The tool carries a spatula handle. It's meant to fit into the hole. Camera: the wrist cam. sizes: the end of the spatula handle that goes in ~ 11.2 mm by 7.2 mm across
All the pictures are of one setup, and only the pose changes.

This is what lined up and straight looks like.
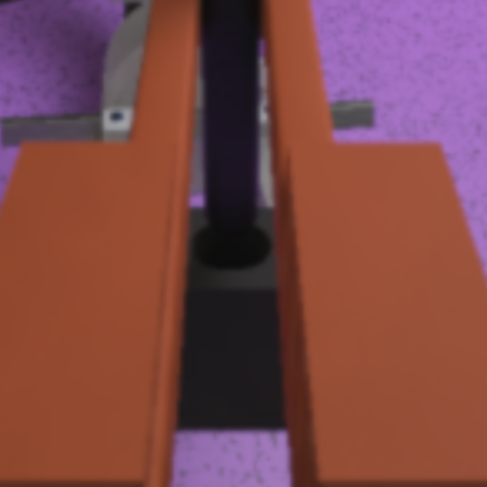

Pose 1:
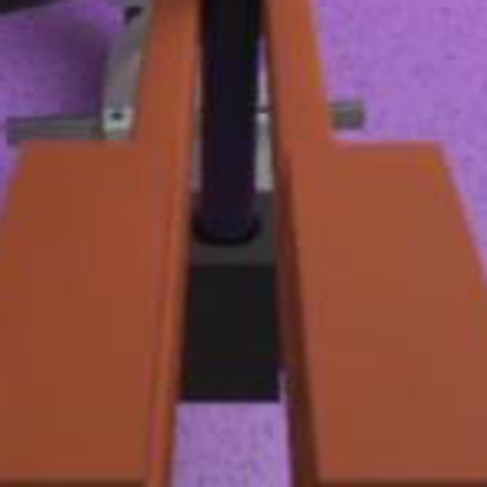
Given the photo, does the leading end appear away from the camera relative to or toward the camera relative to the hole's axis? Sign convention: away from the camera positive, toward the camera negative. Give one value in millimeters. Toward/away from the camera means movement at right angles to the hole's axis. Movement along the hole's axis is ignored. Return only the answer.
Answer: -12.2
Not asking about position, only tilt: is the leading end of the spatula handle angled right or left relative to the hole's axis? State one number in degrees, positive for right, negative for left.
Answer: -1

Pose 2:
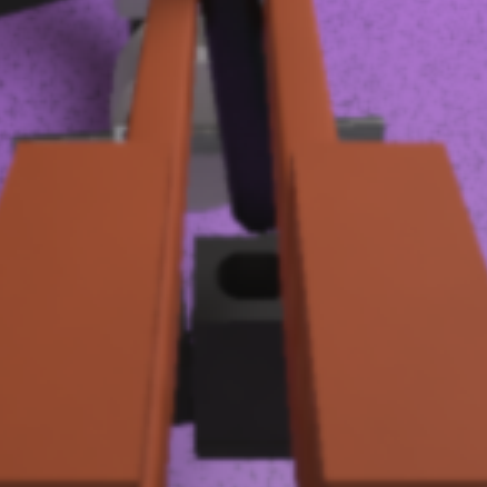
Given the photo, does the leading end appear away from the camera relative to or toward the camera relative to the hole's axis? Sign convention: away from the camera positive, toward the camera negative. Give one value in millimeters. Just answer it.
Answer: 3.1
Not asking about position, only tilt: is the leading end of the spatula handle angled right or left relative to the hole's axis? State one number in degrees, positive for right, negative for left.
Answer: 6

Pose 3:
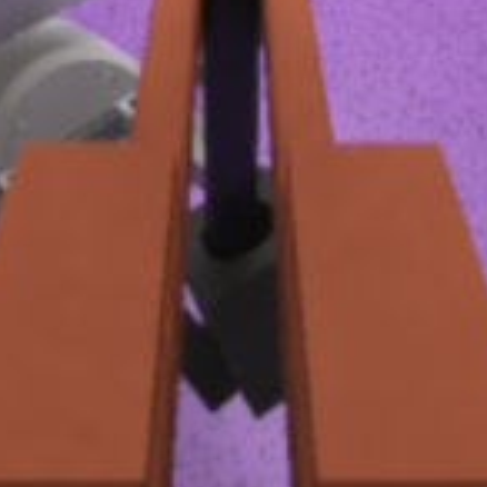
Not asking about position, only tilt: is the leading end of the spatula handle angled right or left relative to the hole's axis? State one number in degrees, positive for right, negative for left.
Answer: -15
